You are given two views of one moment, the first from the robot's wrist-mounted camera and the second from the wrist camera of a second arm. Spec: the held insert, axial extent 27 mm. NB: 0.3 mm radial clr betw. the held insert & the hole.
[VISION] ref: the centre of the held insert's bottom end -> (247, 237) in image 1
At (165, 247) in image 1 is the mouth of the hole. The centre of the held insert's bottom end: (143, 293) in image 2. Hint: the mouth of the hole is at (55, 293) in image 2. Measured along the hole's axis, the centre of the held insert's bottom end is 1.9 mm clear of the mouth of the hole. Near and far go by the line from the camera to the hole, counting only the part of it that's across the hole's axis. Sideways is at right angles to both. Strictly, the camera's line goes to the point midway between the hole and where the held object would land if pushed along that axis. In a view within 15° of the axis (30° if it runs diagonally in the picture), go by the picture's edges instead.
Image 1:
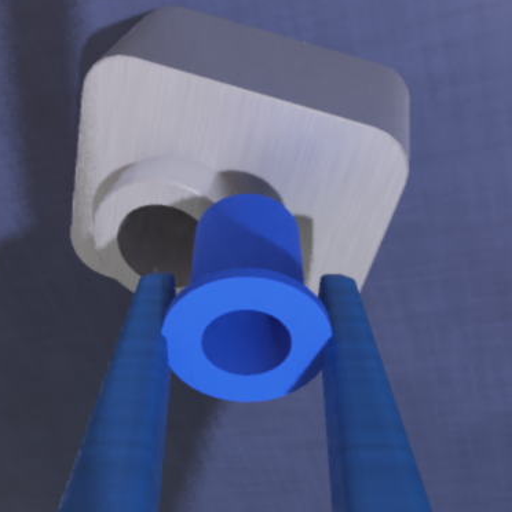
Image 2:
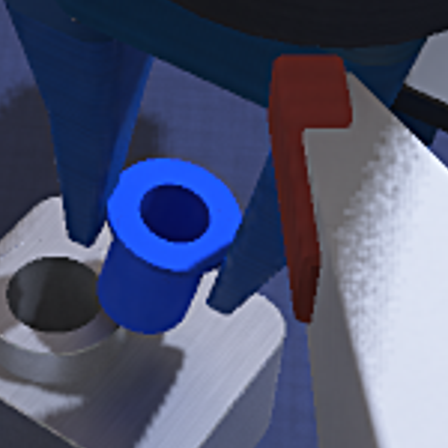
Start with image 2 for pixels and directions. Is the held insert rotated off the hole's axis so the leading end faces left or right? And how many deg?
left, 10 degrees

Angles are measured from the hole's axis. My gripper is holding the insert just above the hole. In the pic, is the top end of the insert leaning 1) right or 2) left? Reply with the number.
1

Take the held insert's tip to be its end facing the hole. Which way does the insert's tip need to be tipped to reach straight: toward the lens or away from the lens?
Toward the lens, by 5°.

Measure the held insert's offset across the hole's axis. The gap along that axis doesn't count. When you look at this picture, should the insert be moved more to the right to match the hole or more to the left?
left

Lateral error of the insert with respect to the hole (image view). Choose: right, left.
Right
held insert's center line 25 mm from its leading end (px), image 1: (246, 335)
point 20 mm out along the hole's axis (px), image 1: (129, 316)
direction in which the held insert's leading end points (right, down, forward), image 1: [0.01, -0.57, 0.82]
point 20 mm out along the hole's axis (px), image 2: (55, 226)
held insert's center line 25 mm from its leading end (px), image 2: (172, 218)
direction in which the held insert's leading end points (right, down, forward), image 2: [-0.18, 0.64, 0.74]
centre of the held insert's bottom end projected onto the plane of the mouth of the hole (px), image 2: (143, 299)
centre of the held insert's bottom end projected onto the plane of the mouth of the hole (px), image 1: (249, 231)

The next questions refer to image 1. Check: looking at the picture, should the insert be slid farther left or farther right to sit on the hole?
Farther left

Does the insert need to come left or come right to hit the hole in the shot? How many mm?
Left, 13.1 mm
